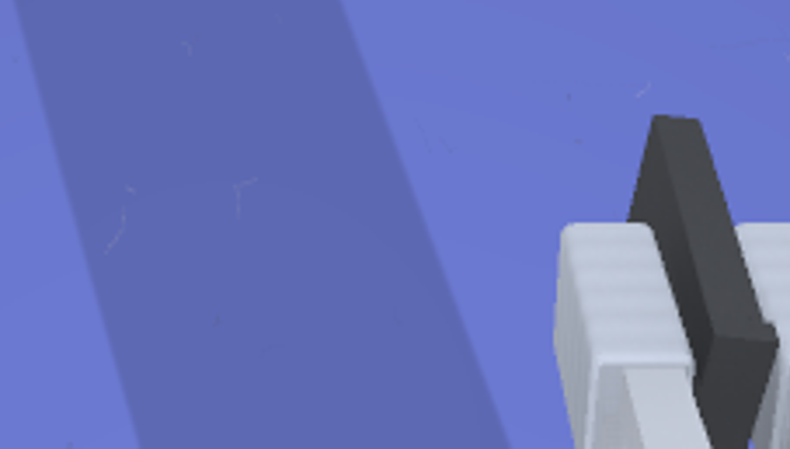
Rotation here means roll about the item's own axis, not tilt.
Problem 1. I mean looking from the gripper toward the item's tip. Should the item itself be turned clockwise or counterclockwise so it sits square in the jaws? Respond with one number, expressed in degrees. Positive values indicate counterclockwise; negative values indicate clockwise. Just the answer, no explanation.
+6

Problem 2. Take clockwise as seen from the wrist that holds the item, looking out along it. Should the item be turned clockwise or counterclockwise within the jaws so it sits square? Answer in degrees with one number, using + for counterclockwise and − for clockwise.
+6

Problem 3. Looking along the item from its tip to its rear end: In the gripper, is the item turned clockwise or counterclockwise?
counterclockwise

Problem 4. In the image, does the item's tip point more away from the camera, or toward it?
away
